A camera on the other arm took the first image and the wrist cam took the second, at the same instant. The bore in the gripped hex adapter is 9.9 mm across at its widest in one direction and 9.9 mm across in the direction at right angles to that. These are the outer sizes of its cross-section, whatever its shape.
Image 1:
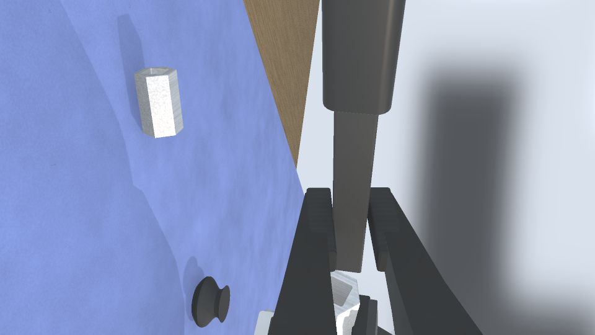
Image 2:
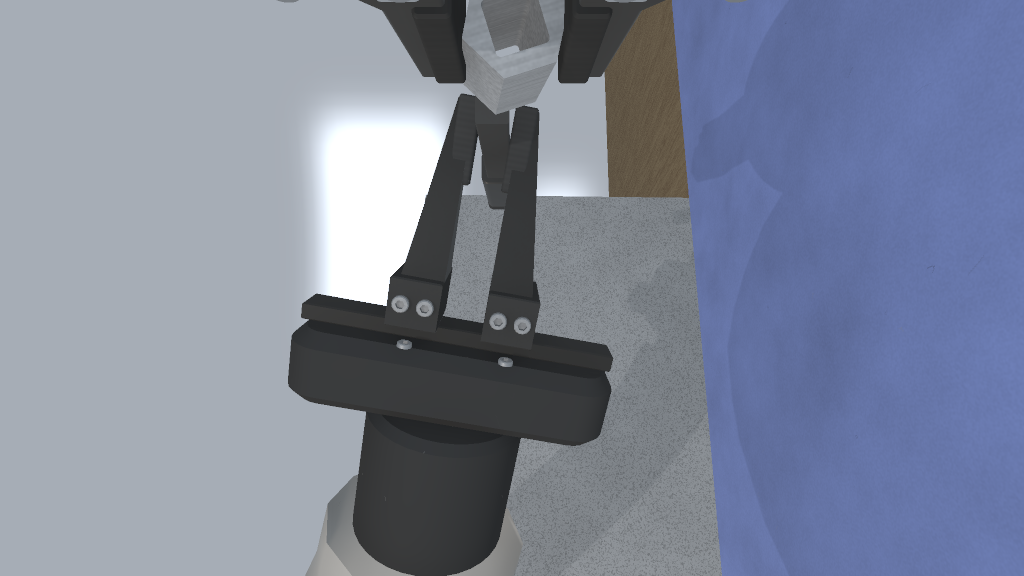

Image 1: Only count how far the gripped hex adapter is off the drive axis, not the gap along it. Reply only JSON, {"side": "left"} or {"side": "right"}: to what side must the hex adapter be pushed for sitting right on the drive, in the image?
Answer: {"side": "right"}
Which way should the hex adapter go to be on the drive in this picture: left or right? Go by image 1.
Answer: right
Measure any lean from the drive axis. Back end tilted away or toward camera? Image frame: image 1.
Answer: toward
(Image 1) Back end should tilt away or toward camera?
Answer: away
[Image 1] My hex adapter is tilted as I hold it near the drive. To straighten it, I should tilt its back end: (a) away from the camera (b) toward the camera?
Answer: a
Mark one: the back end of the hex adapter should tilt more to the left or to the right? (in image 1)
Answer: right
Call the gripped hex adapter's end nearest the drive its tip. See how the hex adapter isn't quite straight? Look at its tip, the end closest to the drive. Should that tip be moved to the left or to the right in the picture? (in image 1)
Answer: Left
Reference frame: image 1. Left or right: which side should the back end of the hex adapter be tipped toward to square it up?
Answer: Right
